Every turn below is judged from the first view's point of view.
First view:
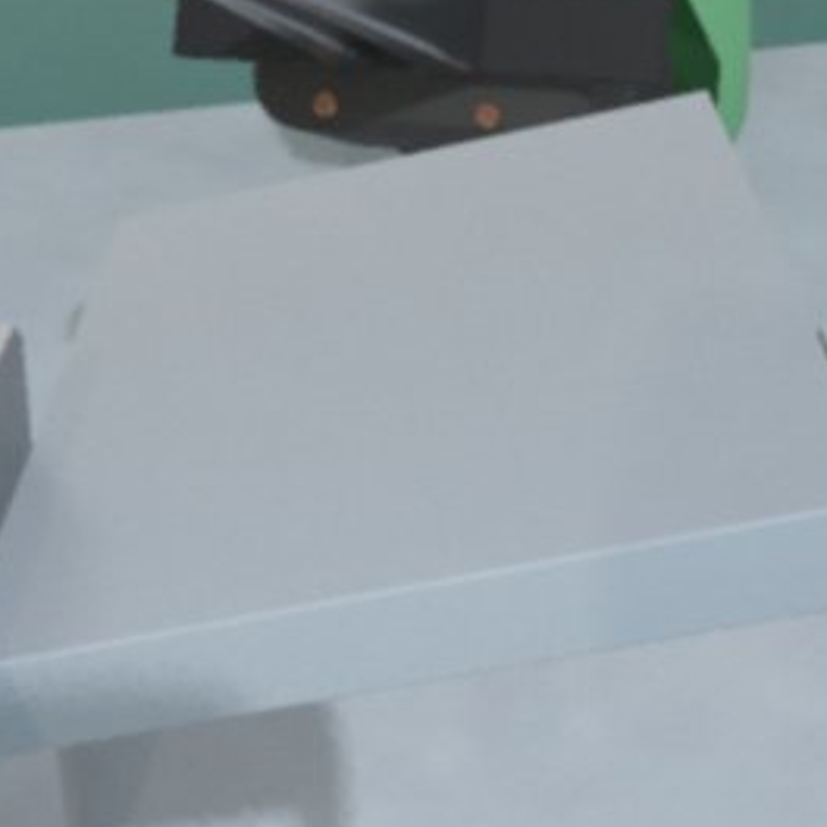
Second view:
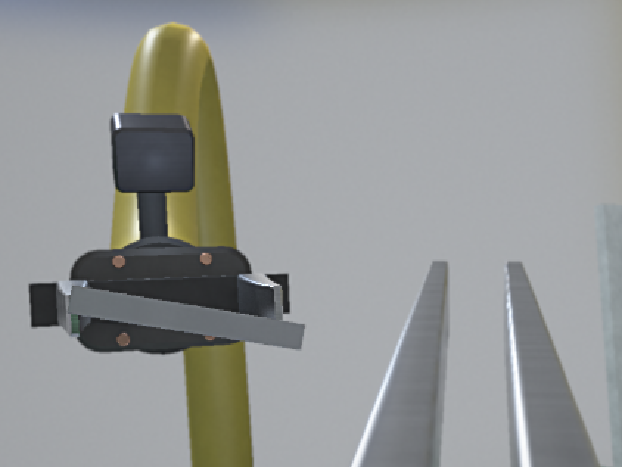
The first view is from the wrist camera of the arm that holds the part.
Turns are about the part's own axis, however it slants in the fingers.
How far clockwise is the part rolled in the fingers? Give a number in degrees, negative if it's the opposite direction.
-13
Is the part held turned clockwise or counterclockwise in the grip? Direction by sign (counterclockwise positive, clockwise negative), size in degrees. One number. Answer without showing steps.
13
